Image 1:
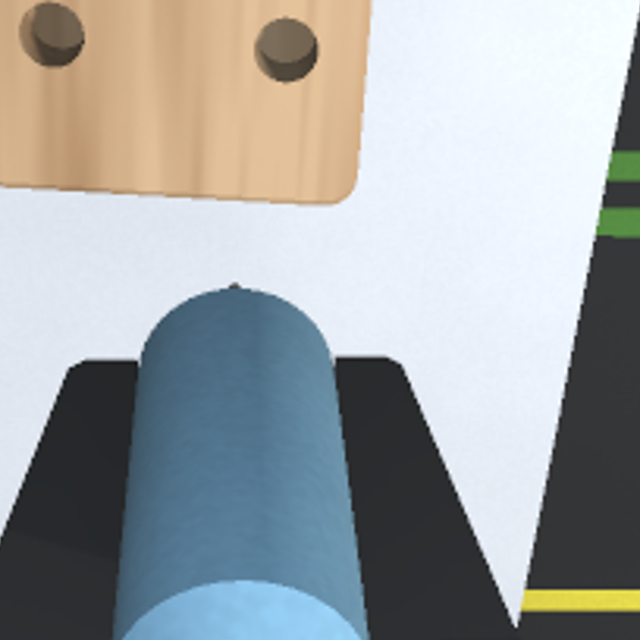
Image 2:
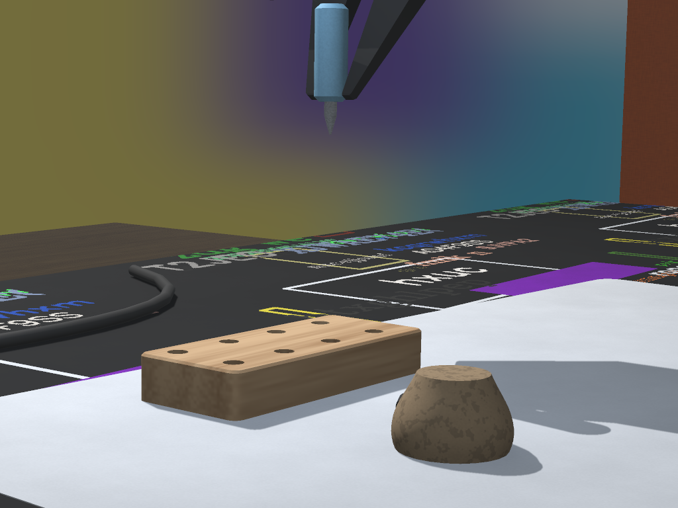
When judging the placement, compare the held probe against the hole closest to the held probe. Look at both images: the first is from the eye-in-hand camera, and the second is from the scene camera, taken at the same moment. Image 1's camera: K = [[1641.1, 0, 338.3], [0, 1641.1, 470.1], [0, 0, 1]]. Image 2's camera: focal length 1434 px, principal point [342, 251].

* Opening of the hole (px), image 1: [286, 50]
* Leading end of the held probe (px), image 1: [234, 287]
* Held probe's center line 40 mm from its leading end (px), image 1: [239, 590]
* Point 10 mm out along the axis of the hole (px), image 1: [286, 73]
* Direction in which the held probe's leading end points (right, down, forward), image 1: [-0.06, -0.51, 0.86]
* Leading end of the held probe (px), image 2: [330, 134]
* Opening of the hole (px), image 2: [320, 322]
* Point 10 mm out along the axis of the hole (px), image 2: [320, 298]
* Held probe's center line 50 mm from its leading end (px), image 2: [331, 6]
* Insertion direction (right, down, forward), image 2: [-0.02, 0.99, 0.13]
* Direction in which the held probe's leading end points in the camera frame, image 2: [-0.01, 1.00, 0.09]
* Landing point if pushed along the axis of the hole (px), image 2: [327, 324]
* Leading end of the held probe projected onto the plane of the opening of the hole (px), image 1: [248, 38]
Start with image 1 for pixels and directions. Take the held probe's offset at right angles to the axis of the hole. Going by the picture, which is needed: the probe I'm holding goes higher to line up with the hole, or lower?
lower
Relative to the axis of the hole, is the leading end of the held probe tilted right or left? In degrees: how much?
Left, 2°
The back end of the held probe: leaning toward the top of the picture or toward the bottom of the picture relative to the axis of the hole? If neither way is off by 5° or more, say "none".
none
